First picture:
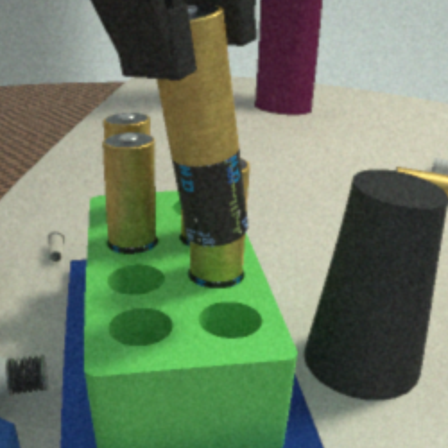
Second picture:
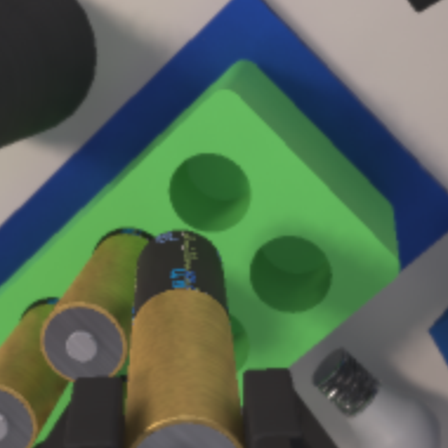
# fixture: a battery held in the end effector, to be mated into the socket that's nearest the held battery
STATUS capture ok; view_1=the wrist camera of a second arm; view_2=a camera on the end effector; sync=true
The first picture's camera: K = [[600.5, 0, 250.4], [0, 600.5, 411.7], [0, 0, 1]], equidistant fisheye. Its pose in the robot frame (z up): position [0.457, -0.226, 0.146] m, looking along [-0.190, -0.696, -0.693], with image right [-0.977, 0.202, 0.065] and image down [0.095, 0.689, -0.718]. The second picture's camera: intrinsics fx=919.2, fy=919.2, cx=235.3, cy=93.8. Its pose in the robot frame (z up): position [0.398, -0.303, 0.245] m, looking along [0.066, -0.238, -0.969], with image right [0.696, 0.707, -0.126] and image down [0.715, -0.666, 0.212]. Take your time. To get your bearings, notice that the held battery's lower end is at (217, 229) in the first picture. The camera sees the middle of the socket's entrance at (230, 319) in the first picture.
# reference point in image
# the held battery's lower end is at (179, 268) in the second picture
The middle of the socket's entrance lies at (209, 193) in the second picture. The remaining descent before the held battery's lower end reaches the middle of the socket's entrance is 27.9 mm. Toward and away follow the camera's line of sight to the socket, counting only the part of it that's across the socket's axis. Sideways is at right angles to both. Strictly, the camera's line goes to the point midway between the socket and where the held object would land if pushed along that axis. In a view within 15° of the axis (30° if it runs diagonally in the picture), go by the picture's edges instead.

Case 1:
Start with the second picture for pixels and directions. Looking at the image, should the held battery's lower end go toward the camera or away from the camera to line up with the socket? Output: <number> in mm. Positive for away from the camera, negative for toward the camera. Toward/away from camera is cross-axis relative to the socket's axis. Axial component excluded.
-8
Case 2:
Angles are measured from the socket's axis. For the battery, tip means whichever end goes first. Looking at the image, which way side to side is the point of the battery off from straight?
Left
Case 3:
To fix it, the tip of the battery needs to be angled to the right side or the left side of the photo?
It needs to be angled to the right side.
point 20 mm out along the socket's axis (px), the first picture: (233, 263)
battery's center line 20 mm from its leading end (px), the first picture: (208, 170)
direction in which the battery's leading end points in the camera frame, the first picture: [0.09, 0.62, 0.78]
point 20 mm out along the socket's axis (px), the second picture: (195, 222)
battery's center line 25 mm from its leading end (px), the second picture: (181, 329)
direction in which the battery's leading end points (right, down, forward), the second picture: [-0.07, -0.27, 0.96]
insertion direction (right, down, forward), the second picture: [0.13, -0.21, 0.97]
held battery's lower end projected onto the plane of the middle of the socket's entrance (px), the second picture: (201, 223)
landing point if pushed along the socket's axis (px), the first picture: (214, 307)
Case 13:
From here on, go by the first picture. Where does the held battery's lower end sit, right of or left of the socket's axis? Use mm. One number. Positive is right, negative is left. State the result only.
-5
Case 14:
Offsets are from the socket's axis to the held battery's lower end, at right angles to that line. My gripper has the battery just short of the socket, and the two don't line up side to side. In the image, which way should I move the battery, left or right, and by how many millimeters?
Right, 5 mm
